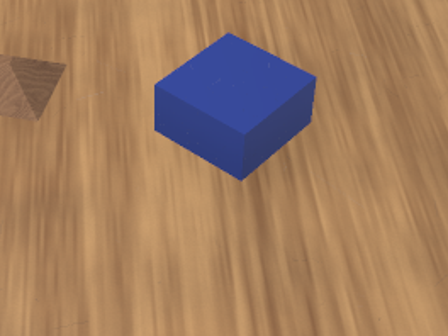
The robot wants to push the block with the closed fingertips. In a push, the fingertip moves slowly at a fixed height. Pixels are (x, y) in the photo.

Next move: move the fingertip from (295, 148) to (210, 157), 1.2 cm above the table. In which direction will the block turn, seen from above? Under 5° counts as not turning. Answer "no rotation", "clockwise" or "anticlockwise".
clockwise
